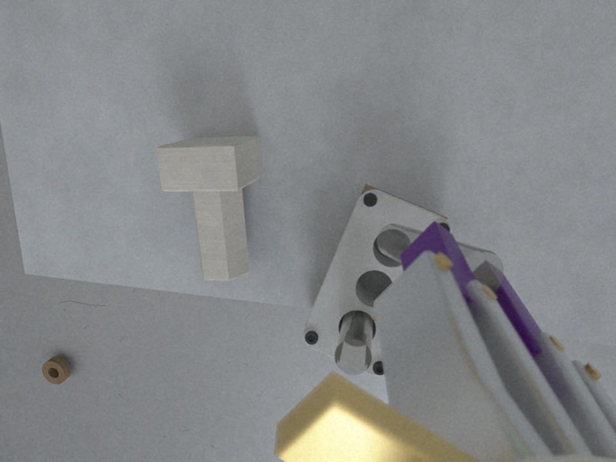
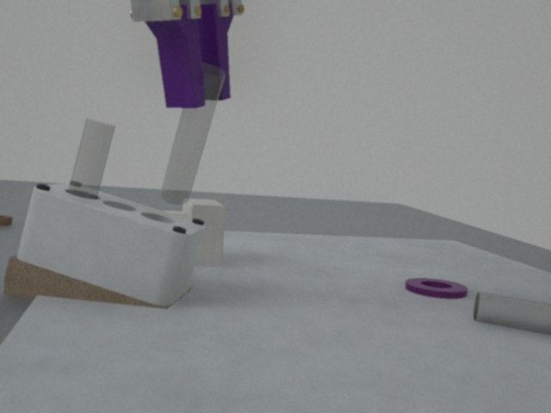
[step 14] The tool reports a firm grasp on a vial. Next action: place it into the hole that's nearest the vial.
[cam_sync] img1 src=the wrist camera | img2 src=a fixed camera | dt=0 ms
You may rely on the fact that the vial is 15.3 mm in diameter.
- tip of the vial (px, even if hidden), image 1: (392, 239)
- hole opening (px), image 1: (392, 248)
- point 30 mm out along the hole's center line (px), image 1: (394, 257)
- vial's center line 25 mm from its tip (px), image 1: (415, 248)
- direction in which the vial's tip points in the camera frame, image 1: [-0.21, -0.13, 0.97]
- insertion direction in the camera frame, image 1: [0.14, -0.09, 0.99]
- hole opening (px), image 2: (157, 217)
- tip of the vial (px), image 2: (174, 197)
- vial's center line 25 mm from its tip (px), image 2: (185, 156)
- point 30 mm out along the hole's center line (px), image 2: (172, 163)
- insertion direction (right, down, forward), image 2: [-0.28, 0.95, 0.11]
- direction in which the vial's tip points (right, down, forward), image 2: [-0.30, 0.84, 0.45]
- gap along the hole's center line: 12.3 mm
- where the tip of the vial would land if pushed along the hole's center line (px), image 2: (168, 220)
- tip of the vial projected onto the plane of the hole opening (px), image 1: (391, 236)

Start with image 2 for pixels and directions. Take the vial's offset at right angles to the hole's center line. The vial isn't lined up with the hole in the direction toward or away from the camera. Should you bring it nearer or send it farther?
Nearer

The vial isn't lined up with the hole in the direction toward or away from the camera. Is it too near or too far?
Too far

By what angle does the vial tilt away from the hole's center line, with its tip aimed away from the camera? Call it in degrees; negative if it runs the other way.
20

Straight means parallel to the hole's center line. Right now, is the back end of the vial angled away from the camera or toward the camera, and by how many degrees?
Toward the camera, 20 degrees

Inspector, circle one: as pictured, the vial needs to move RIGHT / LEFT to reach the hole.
Left
